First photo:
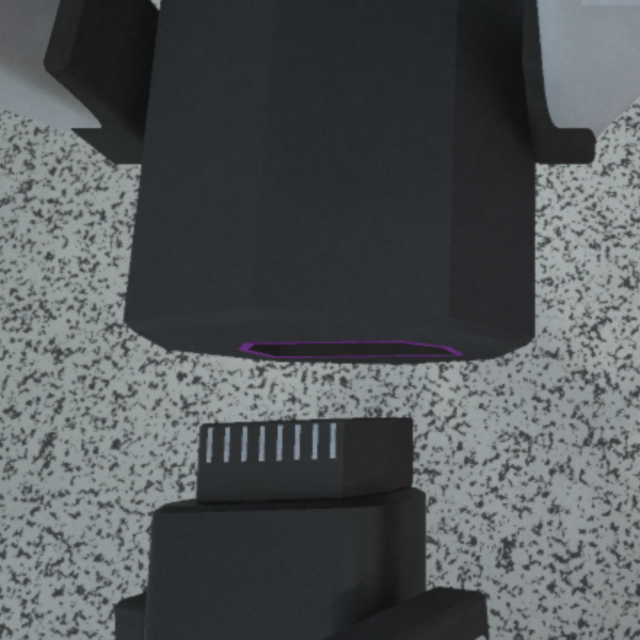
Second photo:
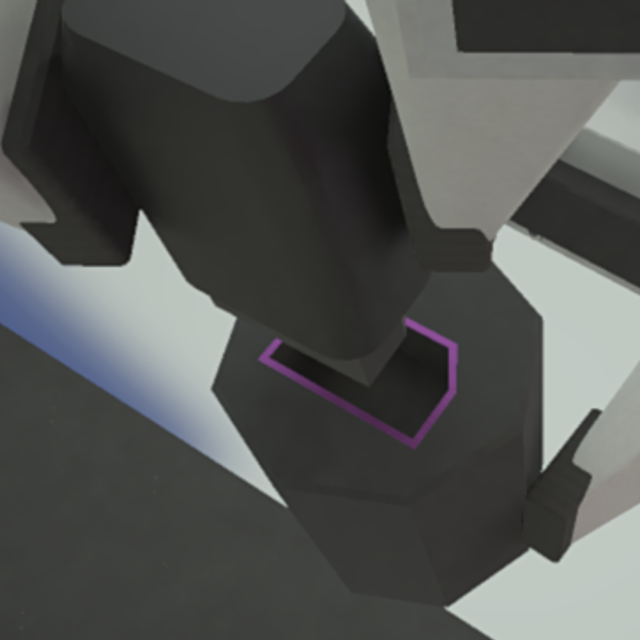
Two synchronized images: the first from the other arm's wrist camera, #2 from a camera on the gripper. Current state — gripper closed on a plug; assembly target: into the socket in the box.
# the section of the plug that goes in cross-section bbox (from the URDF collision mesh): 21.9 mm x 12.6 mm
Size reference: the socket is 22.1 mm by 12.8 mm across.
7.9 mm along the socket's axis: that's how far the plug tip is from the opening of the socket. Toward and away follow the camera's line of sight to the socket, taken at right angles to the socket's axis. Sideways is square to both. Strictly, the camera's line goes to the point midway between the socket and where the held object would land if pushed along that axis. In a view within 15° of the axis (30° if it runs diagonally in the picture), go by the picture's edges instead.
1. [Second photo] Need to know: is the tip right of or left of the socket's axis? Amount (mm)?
3.1 mm left

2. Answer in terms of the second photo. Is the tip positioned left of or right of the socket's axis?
Left

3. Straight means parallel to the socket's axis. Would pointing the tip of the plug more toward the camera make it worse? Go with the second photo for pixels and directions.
No

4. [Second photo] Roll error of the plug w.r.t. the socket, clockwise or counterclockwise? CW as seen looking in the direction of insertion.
Counterclockwise

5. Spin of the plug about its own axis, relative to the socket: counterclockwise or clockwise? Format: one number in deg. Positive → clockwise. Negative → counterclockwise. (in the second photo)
-2

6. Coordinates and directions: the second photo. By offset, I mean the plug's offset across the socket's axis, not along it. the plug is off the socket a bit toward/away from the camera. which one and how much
away, 4.0 mm

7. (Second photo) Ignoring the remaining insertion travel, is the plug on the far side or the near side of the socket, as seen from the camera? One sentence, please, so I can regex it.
It is on the far side.
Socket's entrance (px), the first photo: (348, 349)
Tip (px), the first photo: (300, 420)
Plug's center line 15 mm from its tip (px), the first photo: (295, 561)
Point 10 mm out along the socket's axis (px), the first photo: (343, 439)
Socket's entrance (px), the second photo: (369, 358)
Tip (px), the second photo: (322, 306)
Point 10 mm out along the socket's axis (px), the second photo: (353, 313)
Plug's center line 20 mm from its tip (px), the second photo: (277, 194)
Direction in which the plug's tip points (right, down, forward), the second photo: [0.02, 0.42, 0.91]
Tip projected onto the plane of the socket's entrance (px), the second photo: (336, 341)
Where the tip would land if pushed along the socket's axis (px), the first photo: (304, 350)
